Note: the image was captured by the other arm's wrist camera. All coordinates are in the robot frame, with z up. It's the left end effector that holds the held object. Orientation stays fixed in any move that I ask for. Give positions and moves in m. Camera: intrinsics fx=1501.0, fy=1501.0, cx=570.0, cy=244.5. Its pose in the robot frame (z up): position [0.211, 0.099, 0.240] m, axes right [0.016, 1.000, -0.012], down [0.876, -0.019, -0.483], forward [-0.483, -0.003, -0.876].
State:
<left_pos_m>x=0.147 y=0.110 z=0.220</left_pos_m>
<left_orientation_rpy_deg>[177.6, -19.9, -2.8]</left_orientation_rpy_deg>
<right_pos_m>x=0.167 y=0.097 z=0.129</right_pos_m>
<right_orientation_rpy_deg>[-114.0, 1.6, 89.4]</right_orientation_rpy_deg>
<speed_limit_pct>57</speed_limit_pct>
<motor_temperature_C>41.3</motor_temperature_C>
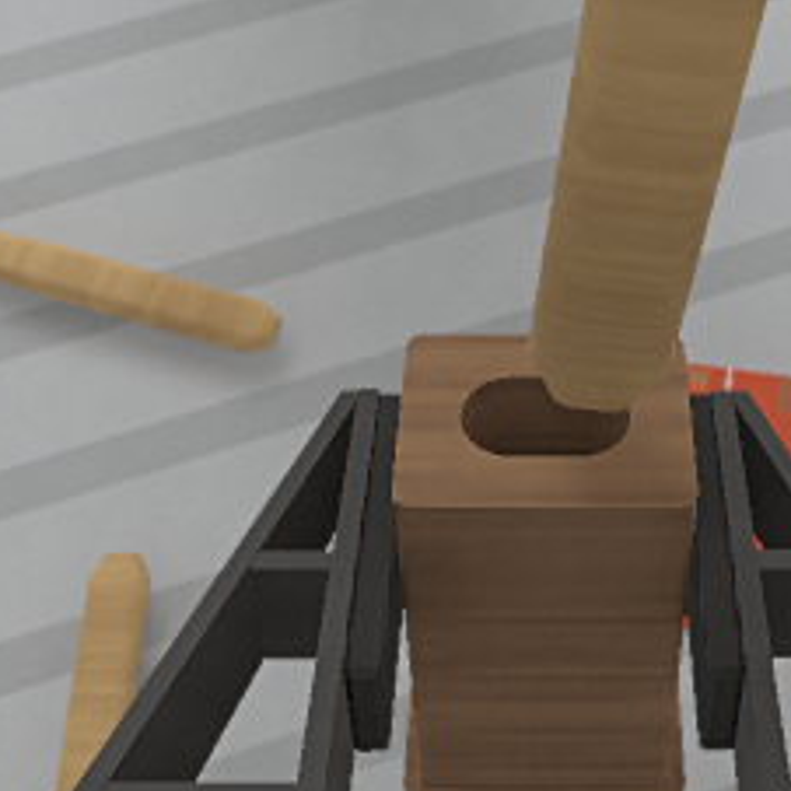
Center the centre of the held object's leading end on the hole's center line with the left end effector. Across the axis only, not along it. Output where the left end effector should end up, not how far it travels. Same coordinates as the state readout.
x=0.147 y=0.107 z=0.220
